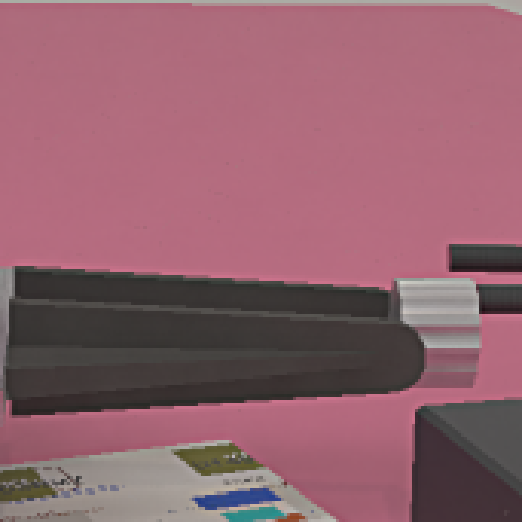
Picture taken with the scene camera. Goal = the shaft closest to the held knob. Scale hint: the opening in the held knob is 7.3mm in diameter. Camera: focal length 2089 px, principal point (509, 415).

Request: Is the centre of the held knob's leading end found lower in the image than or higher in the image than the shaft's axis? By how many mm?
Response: Lower, 7.8 mm

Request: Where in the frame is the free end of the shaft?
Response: (477, 299)

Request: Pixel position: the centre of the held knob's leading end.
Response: (471, 332)

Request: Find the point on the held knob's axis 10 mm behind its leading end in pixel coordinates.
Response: (429, 332)

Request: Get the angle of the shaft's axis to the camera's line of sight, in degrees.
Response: 80 deg

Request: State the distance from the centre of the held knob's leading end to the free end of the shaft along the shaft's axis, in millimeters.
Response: 1.4 mm

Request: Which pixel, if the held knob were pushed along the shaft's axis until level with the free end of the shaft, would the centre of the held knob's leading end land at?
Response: (477, 332)

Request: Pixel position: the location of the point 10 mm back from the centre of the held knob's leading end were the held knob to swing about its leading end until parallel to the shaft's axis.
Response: (429, 332)
